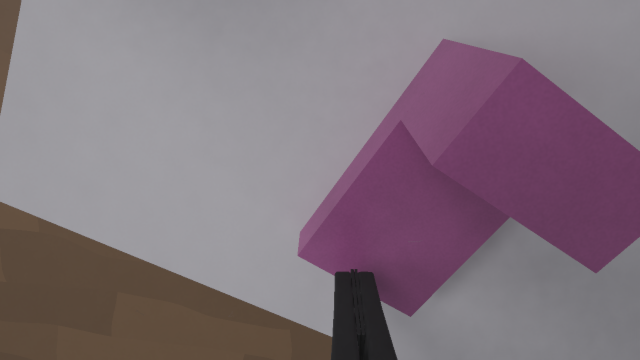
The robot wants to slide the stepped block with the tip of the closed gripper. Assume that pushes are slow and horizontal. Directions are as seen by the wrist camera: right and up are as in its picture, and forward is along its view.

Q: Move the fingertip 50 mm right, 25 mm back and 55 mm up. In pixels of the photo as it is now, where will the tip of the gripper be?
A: [557, 99]

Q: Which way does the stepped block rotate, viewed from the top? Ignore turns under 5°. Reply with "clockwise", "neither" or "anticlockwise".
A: neither
